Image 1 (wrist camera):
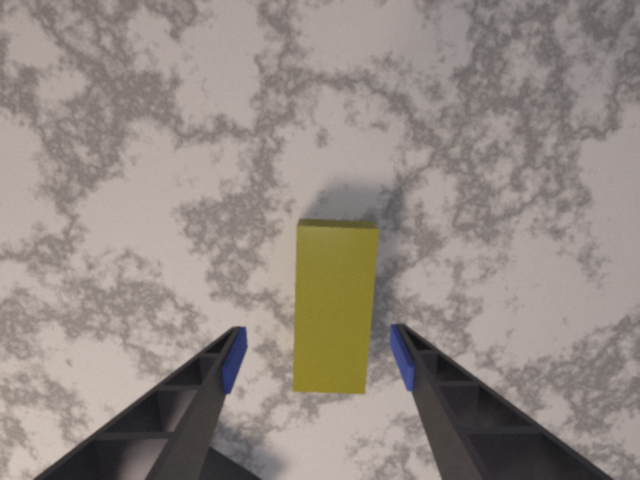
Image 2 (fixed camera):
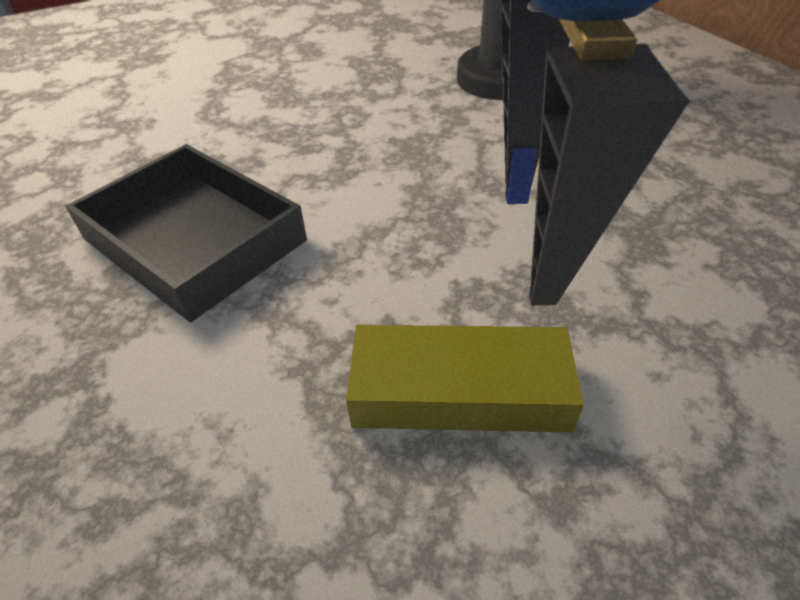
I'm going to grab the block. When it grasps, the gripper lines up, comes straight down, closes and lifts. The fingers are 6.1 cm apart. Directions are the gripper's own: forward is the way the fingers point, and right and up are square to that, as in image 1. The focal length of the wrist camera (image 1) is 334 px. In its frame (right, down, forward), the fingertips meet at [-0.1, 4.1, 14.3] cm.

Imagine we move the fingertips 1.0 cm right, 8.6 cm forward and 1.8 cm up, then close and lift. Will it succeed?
Yes

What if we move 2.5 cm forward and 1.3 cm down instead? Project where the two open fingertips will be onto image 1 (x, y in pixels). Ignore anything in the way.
[260, 333] and [379, 331]

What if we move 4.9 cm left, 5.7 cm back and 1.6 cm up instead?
[0, 403] and [244, 399]
